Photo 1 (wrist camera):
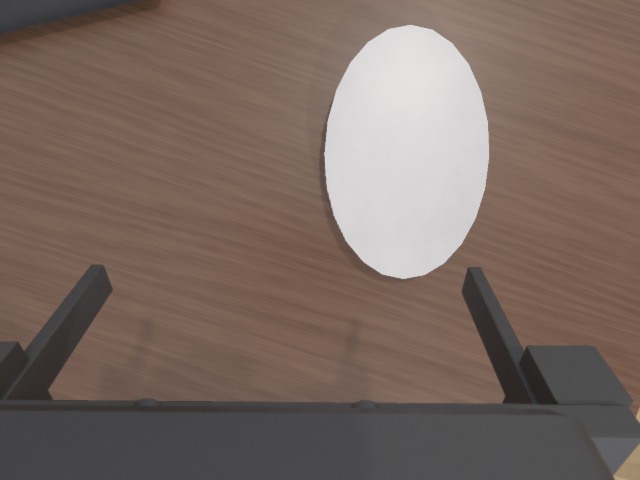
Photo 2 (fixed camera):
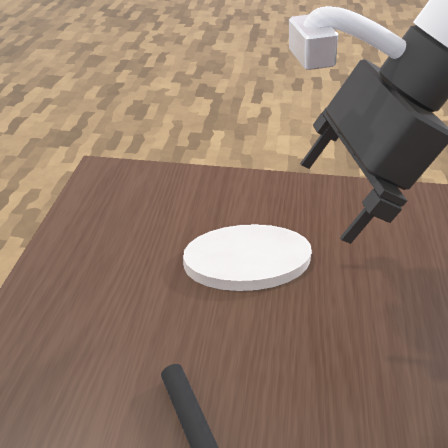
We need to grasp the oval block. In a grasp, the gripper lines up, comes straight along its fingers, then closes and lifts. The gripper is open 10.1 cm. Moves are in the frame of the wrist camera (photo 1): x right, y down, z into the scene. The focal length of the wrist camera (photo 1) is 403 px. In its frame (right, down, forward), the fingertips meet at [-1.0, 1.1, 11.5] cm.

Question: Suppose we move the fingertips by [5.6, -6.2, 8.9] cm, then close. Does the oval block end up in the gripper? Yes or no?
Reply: Yes

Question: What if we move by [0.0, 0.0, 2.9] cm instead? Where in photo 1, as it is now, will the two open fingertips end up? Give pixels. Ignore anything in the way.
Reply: [150, 268] and [435, 270]

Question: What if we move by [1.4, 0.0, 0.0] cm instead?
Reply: [156, 277] and [511, 280]

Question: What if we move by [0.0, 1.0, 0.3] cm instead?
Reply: [113, 311] and [460, 313]
